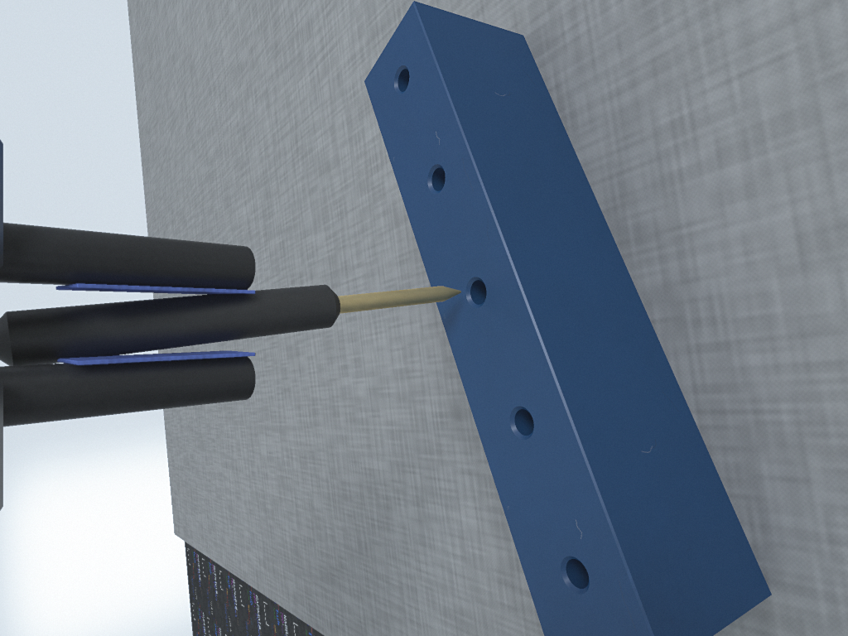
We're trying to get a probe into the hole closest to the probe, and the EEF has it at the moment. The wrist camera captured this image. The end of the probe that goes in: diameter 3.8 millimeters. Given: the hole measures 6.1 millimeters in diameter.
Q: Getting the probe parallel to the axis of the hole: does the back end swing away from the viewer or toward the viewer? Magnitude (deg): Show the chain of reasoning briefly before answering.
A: If it were straight, the probe would be seen about 50° from end-on
It's seen about 52° from end-on
Its back end leans 52 - 50 = 2° away from the viewer, so its tip points toward the viewer
=> Toward, 2°

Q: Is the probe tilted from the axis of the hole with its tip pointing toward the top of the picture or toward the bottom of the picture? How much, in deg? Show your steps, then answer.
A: Tip at (460, 291)
50 mm back along its center line: (264, 312)
If it were straight, that would be at (264, 299)
The difference has a component of 13.9 px toward the bottom of the picture
At about 5.05 px/mm, that's 13.9 / 5.05 = 2.8 mm
Its back end leans asin(2.8 / 50) = 3° that way, so its tip points toward the top of the picture
=> Up, 3°

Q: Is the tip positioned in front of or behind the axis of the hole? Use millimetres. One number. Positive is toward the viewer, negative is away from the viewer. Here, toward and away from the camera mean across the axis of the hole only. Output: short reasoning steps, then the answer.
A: Tip at (460, 291), hole at (475, 292)
Gap along the axis ≈ 2.3 mm
Pushed straight in, it lands at (467, 291)
Its miss has a component of 8.2 px away from the viewer
Scale that way ≈ 2.65 px/mm
Offset = 8.2 / 2.65 = 3.1 mm
=> -3.1
